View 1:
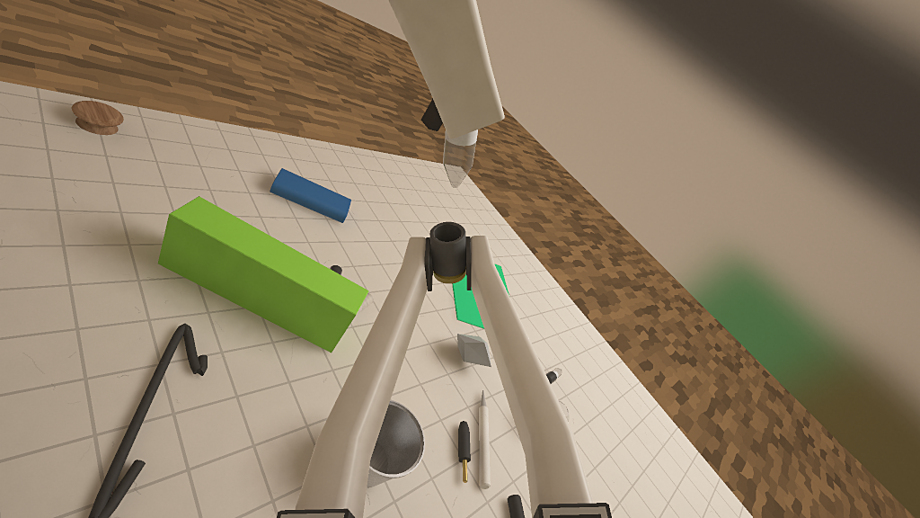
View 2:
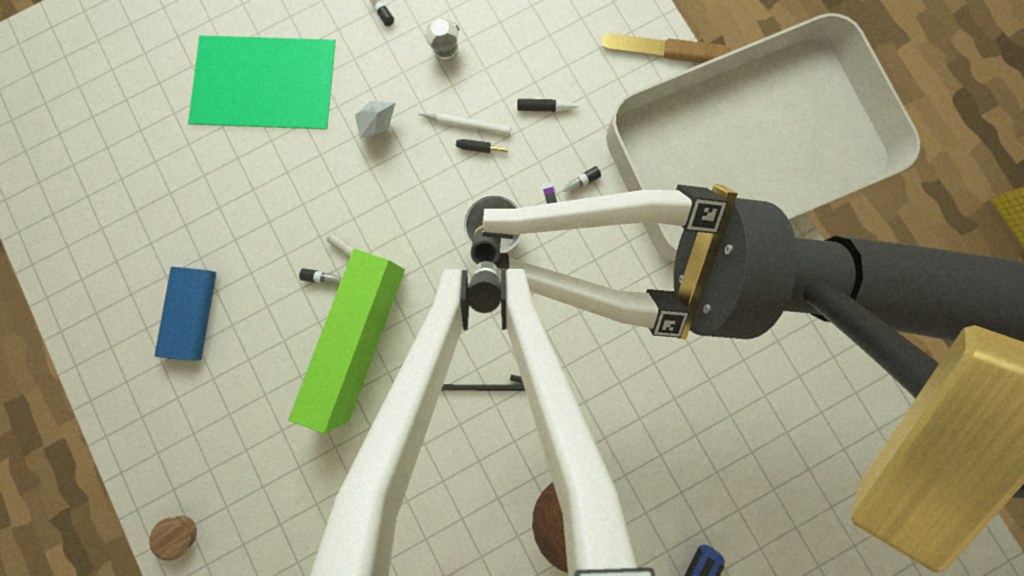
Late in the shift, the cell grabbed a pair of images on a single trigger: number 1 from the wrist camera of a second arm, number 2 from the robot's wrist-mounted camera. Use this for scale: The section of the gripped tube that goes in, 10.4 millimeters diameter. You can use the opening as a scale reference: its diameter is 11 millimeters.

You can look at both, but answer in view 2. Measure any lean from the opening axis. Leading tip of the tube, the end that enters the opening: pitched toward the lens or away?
Away
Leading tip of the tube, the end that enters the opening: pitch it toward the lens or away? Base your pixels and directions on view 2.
Toward the lens
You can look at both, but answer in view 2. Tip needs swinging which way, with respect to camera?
Toward the camera.
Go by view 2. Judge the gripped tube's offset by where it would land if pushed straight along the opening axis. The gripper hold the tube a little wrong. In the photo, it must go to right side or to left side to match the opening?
Left side
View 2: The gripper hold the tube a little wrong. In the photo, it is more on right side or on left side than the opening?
Right side
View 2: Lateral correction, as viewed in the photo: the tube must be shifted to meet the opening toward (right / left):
Left
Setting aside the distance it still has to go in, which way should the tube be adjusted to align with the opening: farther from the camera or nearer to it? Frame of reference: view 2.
Farther
